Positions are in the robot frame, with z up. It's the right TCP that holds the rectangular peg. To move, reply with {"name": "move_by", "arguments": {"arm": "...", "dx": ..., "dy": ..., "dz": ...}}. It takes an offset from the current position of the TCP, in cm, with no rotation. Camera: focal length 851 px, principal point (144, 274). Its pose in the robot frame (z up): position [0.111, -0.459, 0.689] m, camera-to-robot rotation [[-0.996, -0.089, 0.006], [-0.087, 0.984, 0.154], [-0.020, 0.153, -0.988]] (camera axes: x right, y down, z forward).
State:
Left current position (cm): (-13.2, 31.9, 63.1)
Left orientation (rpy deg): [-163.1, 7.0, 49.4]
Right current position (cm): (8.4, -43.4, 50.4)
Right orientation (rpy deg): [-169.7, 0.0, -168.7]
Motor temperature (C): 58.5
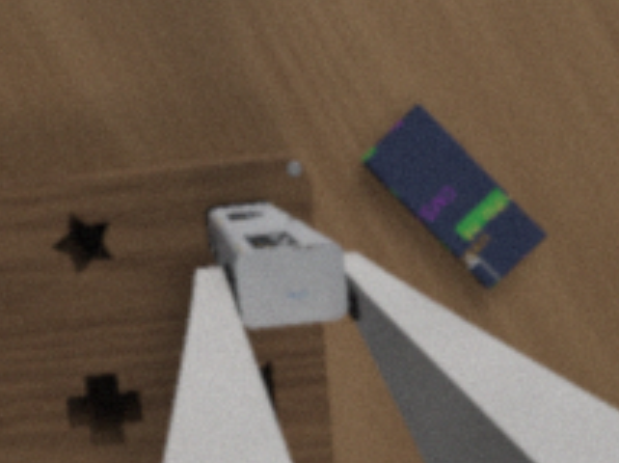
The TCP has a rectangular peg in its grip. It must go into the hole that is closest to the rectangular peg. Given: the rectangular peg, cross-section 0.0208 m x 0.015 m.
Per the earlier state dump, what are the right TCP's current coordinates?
(8.4, -43.4, 50.4)
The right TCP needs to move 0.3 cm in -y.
{"name": "move_by", "arguments": {"arm": "right", "dx": 0.0, "dy": -0.3, "dz": 0.0}}
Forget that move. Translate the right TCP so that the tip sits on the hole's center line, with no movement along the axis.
{"name": "move_by", "arguments": {"arm": "right", "dx": 0.0, "dy": 0.0, "dz": 0.0}}
